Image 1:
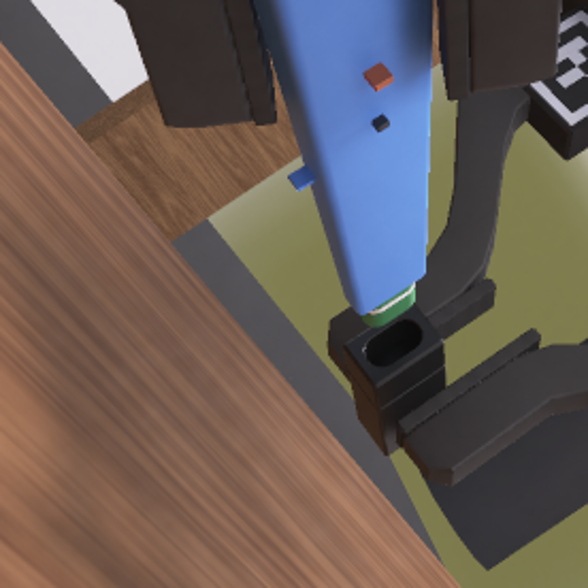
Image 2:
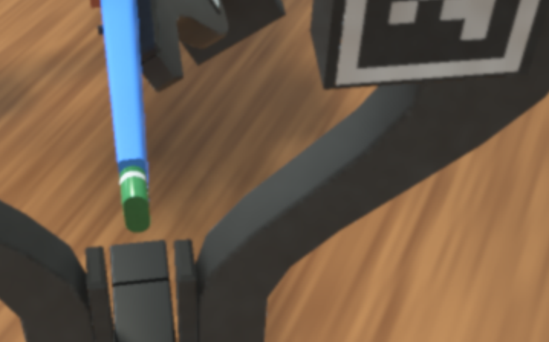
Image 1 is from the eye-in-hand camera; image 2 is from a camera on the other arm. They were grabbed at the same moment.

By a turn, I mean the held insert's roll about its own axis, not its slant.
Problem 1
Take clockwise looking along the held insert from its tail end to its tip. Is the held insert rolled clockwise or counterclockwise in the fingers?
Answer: counterclockwise

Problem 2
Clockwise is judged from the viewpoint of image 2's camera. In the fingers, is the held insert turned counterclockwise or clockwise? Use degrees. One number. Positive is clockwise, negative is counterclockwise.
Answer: 28

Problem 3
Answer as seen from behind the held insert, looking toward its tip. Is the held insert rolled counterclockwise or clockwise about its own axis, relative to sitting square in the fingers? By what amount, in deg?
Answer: 28 degrees counterclockwise

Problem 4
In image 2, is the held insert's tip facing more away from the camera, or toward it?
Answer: toward

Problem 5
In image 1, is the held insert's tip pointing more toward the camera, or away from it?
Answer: away
